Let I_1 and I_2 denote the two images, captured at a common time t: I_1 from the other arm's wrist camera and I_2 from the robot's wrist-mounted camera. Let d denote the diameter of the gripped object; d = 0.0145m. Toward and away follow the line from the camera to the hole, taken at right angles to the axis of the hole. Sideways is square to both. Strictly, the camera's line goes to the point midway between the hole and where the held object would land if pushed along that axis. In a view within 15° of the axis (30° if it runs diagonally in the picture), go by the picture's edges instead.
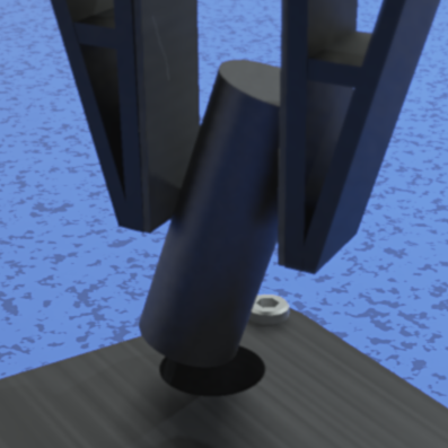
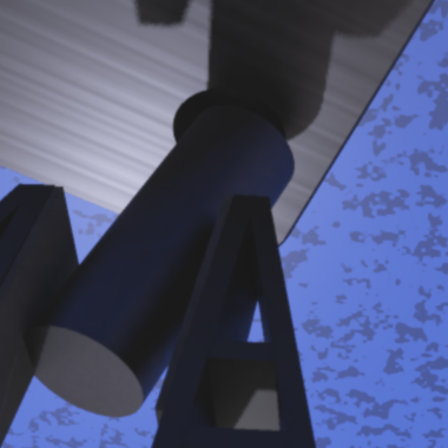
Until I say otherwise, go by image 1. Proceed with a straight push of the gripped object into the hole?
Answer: No. Tilt the gripped object's back end 16° left and 5° away from the camera, pivoting on its tip. Move the gripped object 3.4 mm right. Then guide it straight in.

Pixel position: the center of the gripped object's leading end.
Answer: (188, 335)

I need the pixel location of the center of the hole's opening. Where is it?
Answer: (212, 367)

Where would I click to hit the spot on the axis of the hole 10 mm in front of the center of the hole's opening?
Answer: (212, 306)

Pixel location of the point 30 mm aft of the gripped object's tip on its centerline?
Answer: (252, 148)

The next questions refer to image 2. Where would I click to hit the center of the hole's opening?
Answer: (229, 135)

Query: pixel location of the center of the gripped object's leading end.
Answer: (243, 150)

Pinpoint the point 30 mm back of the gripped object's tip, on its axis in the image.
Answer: (125, 312)

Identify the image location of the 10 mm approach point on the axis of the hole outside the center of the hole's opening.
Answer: (215, 180)

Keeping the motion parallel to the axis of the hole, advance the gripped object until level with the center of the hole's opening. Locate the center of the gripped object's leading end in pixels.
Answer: (250, 126)

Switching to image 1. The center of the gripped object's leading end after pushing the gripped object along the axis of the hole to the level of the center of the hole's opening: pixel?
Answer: (188, 367)
